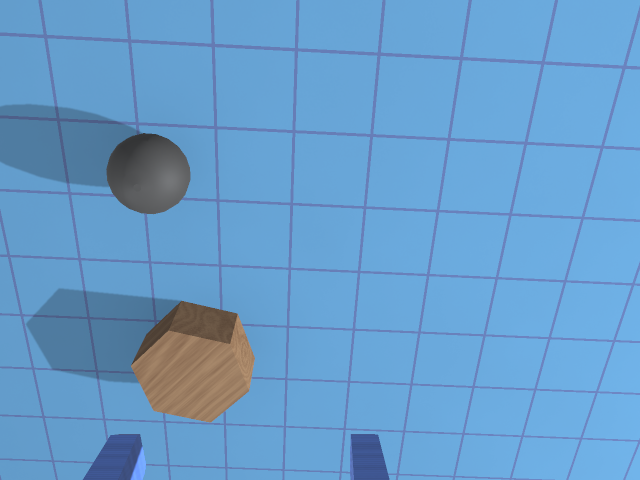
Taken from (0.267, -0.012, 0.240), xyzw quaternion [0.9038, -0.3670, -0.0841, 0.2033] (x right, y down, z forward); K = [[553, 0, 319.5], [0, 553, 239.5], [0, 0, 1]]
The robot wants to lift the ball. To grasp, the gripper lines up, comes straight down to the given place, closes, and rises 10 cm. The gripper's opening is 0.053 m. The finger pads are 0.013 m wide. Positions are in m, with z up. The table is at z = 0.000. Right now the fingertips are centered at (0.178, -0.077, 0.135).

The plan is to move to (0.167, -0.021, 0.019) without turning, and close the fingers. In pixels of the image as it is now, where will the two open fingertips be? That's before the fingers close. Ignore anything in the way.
(102, 179) and (228, 178)

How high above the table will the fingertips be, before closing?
0.019 m

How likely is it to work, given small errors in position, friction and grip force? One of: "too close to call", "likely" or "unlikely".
likely
